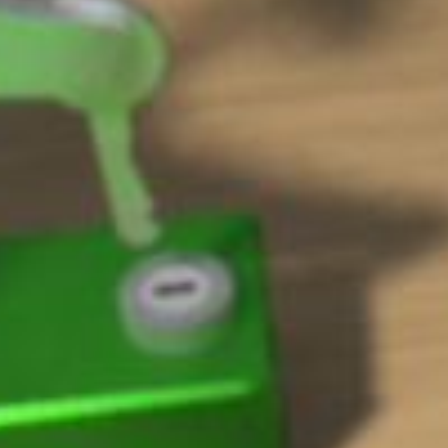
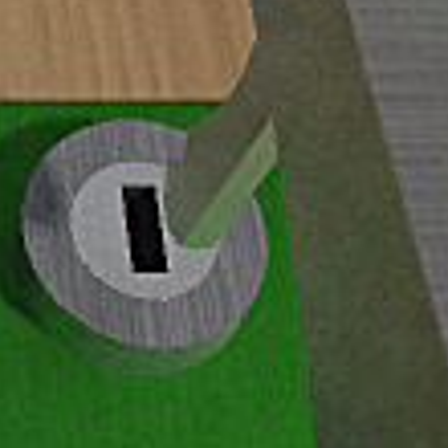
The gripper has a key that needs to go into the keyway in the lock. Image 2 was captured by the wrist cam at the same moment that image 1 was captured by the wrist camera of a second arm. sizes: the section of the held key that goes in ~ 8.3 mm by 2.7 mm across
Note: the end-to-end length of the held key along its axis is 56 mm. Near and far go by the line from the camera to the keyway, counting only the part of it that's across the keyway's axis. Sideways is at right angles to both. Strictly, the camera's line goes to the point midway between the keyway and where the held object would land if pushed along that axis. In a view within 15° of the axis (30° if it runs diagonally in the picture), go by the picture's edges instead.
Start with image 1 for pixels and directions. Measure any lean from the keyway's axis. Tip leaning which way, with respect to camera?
Away from the camera.
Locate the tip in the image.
[142, 240]
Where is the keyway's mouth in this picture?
[175, 289]
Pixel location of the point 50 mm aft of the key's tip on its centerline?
[92, 26]
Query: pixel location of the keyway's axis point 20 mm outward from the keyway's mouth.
[162, 211]
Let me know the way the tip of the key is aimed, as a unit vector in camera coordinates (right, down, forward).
[0.12, 0.58, 0.81]
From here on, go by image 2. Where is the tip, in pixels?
[179, 215]
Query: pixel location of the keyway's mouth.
[144, 228]
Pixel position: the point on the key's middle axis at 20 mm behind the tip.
[247, 114]
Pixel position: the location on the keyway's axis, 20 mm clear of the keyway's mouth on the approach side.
[186, 131]
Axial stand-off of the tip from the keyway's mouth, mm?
13.5 mm
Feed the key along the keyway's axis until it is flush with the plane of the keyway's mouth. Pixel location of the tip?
[151, 275]
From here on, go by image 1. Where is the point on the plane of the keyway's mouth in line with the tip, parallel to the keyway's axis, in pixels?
[152, 292]
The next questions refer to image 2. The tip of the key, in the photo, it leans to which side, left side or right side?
left
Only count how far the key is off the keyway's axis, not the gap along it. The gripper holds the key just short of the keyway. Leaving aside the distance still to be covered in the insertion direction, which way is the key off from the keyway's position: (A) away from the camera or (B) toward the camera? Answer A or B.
B
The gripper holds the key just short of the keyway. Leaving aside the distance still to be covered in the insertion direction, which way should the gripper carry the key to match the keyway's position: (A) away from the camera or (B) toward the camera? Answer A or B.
A
